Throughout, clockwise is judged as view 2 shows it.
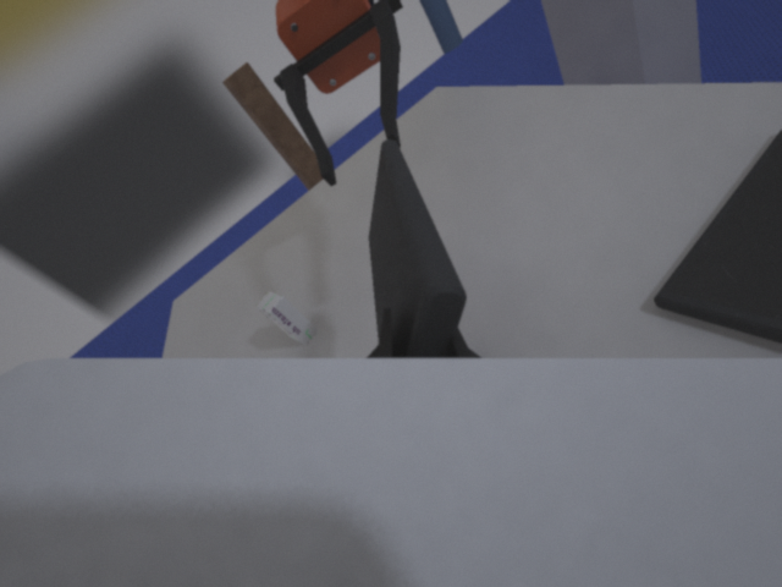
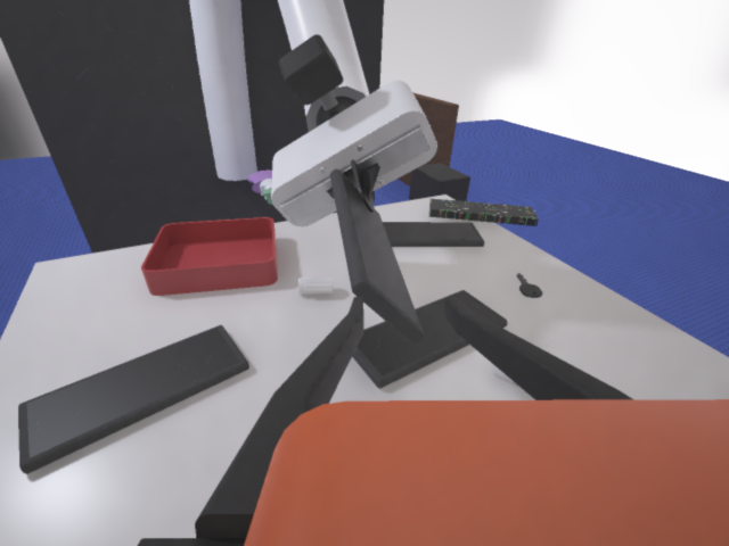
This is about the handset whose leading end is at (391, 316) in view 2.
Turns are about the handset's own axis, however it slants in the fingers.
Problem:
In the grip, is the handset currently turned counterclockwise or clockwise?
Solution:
Counterclockwise
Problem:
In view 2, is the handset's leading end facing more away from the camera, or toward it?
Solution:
Toward
